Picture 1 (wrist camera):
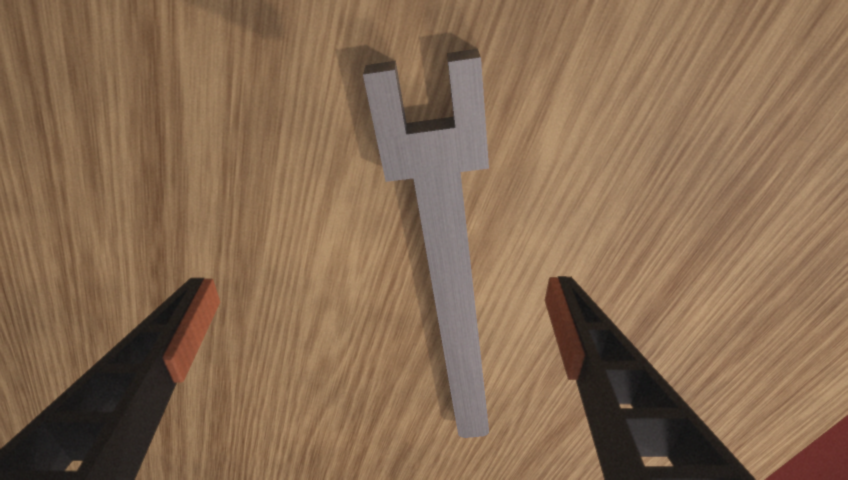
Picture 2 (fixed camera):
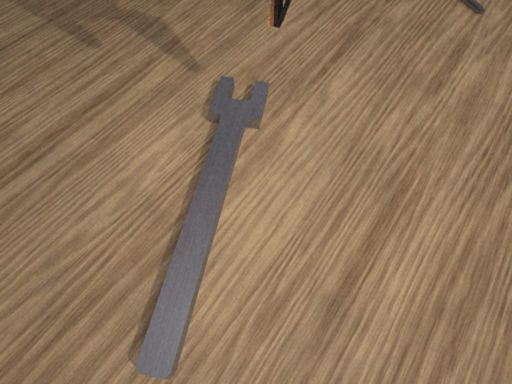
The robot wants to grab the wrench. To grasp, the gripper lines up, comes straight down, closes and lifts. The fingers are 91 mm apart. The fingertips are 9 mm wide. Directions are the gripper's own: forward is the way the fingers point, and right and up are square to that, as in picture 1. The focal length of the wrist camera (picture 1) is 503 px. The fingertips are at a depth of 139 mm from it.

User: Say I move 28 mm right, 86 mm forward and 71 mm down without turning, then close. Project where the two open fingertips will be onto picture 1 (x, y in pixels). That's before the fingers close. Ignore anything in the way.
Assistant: (362, 281) and (544, 280)

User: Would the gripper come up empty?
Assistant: No

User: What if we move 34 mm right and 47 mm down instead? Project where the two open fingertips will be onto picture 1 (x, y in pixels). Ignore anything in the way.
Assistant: (354, 394) and (627, 393)

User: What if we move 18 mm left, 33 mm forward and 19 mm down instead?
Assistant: (207, 266) and (466, 265)

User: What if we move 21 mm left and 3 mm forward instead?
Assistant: (147, 281) and (471, 280)
